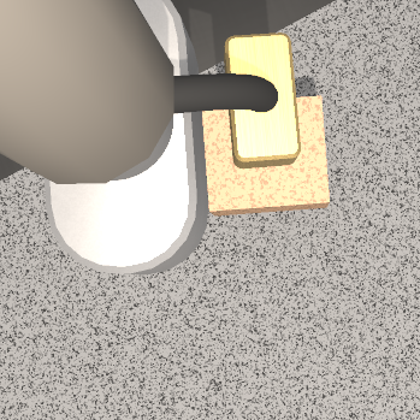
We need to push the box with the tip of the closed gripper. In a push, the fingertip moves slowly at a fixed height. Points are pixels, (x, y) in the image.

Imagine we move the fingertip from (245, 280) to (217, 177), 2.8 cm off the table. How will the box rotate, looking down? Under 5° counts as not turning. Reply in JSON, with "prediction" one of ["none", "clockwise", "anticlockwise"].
{"prediction": "clockwise"}
